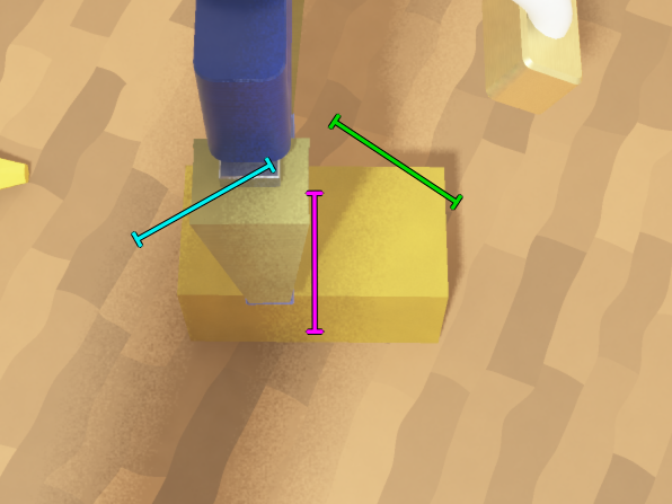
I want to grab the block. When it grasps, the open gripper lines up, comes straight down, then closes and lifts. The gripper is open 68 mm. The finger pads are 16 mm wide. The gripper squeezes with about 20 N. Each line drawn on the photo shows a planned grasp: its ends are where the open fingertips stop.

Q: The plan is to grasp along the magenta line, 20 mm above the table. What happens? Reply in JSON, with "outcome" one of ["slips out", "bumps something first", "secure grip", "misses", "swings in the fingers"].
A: {"outcome": "secure grip"}
